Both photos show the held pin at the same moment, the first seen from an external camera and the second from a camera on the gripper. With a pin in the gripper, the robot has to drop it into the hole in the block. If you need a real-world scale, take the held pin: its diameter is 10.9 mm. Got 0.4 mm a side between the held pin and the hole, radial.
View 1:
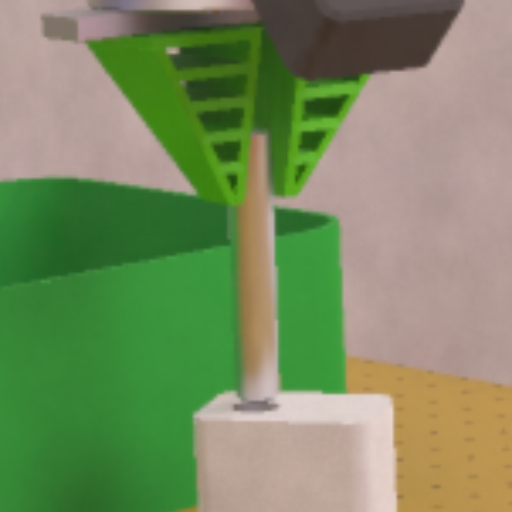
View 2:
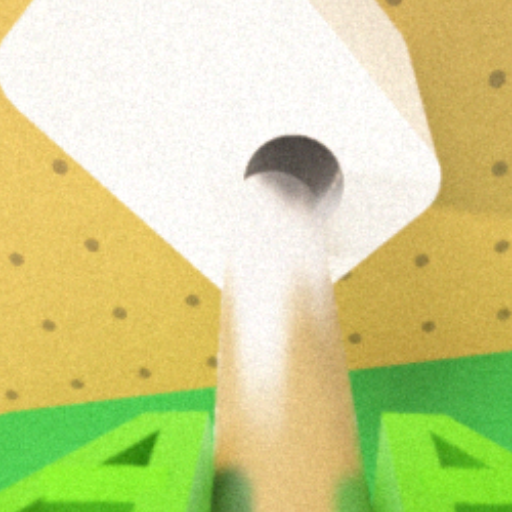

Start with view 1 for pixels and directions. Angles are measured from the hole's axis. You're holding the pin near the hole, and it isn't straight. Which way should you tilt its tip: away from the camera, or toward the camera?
toward
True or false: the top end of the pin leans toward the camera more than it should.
True
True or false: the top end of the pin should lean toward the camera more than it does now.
False
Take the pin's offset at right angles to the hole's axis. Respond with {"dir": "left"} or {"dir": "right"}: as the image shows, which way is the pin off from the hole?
{"dir": "right"}
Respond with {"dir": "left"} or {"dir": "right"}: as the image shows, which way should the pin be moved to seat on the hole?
{"dir": "left"}
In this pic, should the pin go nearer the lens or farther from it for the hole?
Nearer
